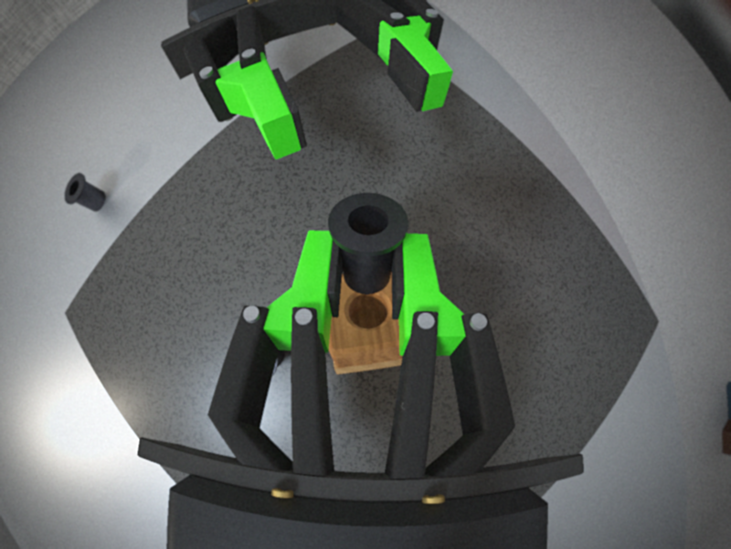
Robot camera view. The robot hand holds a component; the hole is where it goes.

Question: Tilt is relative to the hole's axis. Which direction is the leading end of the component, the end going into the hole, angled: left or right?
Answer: left
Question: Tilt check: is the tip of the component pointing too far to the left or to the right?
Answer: left
